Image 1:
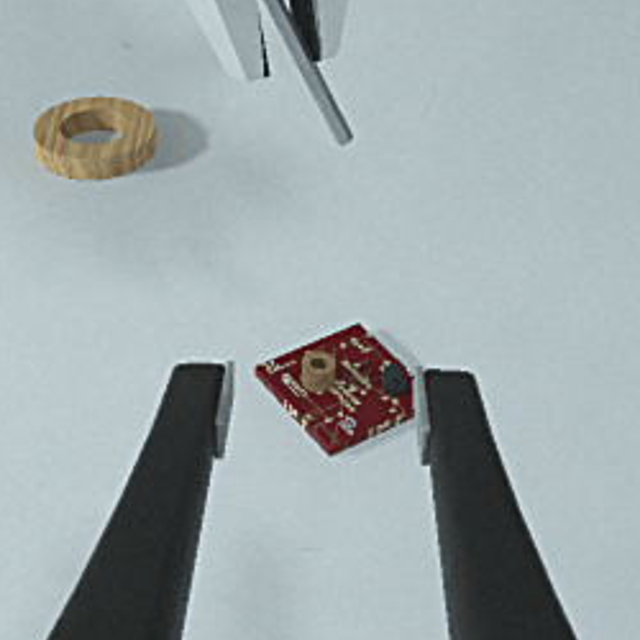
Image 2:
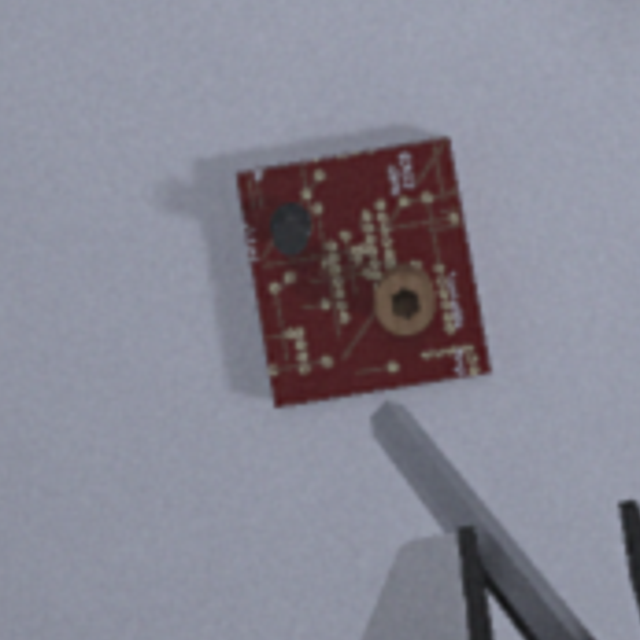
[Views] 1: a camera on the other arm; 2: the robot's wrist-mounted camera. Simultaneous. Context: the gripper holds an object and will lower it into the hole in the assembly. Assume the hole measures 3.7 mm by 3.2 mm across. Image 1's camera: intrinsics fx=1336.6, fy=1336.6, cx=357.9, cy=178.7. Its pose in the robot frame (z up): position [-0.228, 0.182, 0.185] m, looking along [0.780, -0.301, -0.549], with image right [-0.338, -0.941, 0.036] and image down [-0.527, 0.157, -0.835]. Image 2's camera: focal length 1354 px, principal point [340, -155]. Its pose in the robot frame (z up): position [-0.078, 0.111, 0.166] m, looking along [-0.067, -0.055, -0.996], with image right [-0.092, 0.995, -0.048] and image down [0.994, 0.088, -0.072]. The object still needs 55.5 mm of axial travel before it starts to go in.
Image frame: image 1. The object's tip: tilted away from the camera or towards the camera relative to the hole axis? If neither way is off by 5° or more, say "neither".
neither

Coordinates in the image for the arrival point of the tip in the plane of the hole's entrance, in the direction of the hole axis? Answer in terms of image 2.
[393, 249]

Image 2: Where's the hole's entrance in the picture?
[404, 304]

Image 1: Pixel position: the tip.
[345, 140]

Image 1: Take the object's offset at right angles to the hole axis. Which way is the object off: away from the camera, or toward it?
toward

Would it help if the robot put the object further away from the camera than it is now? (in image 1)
Yes

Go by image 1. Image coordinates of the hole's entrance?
[318, 363]

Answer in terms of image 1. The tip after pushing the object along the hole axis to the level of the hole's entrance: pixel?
[337, 380]

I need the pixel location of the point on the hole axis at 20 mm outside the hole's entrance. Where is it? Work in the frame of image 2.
[404, 357]

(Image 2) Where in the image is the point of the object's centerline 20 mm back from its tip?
[513, 581]

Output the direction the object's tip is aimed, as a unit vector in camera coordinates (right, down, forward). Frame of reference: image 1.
[0.39, 0.76, 0.52]

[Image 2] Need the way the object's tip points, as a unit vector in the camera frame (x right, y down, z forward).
[-0.35, -0.10, 0.93]

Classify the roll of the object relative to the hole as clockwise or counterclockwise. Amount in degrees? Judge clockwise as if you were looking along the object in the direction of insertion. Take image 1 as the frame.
Hard to tell from this view: somewhere between 11° clockwise and 20° counterclockwise. A closer look or another angle would help.

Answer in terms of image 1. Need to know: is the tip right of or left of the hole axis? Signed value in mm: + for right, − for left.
3.7

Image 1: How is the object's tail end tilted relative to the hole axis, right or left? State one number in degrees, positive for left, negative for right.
25

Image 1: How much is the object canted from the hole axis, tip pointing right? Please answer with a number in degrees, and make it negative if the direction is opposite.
25

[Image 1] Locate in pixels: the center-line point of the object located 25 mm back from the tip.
[285, 23]

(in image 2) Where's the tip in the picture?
[386, 418]
